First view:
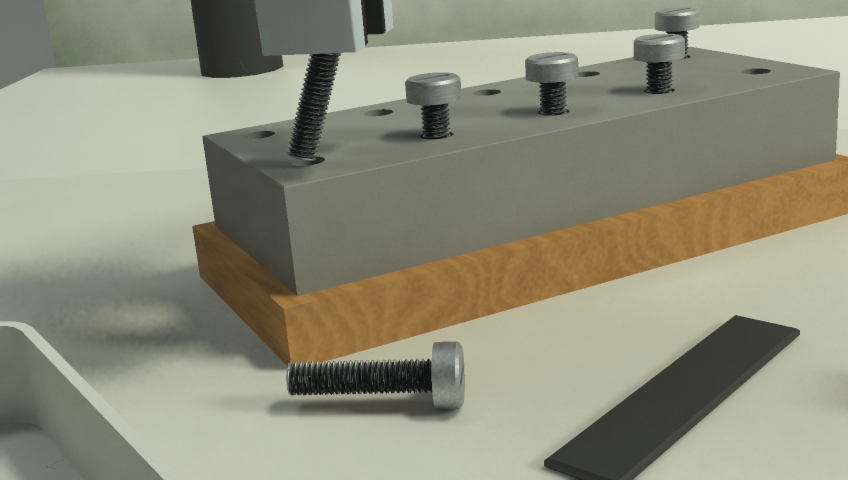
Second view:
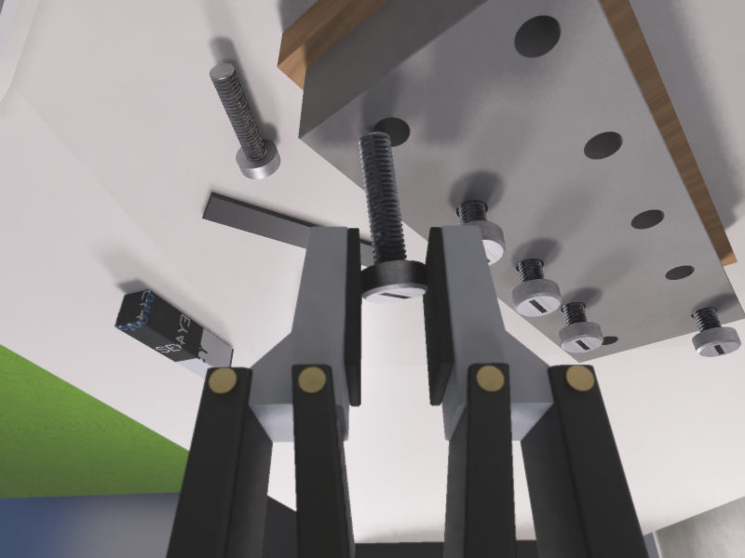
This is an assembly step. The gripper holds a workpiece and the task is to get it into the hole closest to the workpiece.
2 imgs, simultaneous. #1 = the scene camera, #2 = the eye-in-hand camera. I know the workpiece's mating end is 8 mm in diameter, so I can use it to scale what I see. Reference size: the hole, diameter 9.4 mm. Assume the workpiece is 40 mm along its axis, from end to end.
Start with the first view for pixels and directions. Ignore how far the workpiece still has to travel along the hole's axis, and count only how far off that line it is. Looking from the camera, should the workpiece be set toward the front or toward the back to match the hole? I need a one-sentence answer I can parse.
It should be set toward the back.
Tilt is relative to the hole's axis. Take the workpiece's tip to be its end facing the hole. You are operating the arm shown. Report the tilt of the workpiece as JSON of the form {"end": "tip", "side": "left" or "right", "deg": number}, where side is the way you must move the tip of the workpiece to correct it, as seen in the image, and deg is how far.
{"end": "tip", "side": "right", "deg": 19}
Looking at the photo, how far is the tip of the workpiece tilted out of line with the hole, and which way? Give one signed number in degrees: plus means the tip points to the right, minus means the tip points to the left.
-19°
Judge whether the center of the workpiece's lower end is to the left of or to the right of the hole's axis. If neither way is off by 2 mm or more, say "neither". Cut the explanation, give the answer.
neither
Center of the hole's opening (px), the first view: (307,161)
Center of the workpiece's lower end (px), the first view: (301,156)
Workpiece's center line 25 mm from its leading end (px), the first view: (323,62)
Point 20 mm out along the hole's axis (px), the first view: (298,86)
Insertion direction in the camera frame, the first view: [0.08, 0.94, 0.33]
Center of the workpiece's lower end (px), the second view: (374,139)
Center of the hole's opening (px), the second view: (391,132)
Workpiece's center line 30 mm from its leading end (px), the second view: (389,254)
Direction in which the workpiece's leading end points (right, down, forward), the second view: [-0.12, -0.96, 0.25]
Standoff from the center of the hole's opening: 2 mm
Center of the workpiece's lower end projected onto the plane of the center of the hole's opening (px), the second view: (374,132)
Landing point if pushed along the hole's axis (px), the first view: (302,165)
